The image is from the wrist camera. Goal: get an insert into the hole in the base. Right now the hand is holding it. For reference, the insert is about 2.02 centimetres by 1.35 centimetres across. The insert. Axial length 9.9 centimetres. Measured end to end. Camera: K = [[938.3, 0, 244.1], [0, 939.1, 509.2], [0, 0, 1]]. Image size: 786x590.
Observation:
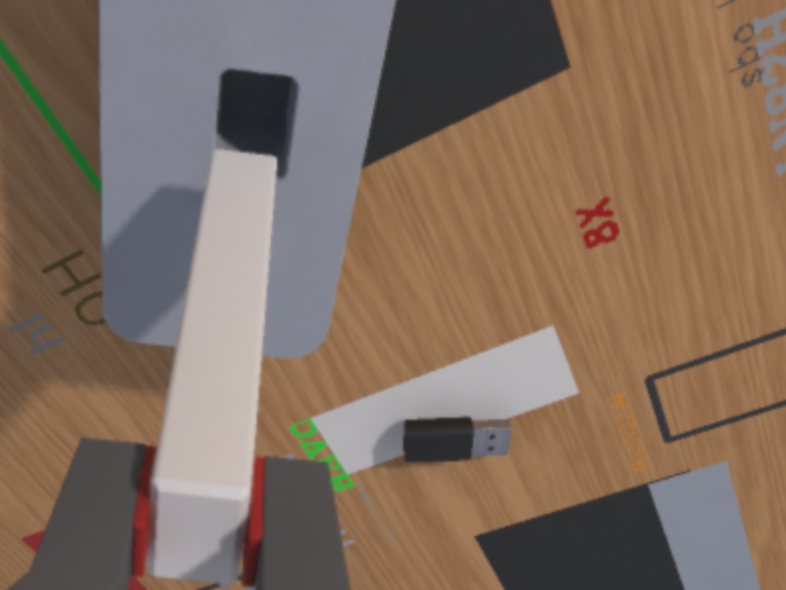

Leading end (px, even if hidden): (240, 195)
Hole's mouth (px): (253, 128)
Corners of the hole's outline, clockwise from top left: (220, 69), (299, 78), (284, 183), (211, 174)
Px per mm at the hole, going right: 4.7
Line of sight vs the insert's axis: 28 degrees
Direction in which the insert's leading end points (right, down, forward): [0.06, -0.72, 0.69]
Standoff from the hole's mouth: 11.7 mm
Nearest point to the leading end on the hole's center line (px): (251, 154)
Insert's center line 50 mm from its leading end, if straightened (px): (228, 338)
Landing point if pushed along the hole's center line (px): (242, 169)
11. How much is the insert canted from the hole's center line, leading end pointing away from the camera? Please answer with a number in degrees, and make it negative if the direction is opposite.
1
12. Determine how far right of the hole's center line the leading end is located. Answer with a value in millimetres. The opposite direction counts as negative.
-1.7
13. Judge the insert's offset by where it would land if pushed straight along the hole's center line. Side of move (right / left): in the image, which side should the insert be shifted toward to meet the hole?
Right
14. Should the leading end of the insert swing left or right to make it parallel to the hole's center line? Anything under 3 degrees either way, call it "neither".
neither
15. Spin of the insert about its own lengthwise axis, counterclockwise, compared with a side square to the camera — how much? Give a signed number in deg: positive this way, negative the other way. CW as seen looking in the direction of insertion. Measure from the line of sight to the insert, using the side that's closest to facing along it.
1
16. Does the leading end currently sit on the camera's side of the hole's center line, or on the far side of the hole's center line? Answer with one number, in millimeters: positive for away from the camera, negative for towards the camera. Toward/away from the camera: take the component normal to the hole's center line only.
9.3
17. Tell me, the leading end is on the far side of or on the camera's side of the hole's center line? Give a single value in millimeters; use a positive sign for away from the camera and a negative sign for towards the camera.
9.3
